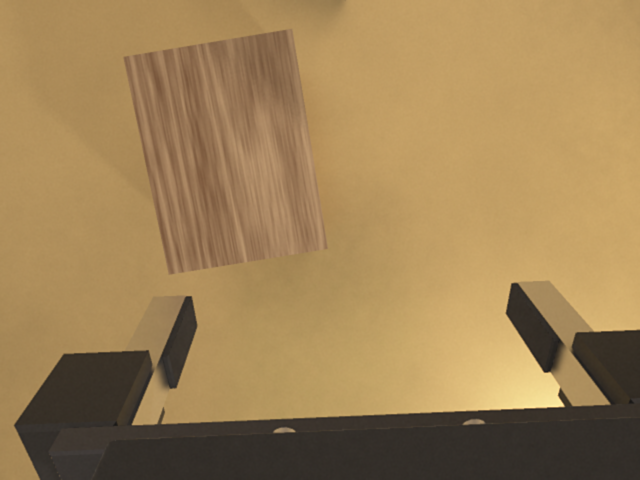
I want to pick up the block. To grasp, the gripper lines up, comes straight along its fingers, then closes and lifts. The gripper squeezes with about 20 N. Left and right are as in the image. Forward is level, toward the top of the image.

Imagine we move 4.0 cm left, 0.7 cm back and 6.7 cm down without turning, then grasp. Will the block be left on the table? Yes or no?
Yes

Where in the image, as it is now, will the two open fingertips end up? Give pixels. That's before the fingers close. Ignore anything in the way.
(142, 283) and (352, 274)

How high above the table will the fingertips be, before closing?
2.4 cm

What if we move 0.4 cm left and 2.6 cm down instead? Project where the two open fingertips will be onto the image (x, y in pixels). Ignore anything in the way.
(202, 290) and (464, 279)

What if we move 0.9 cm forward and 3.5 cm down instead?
(218, 260) and (469, 250)

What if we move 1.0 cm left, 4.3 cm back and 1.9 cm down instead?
(185, 415) and (451, 403)

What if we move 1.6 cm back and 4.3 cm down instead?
(224, 318) and (459, 309)

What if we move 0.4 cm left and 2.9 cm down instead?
(204, 288) and (462, 277)
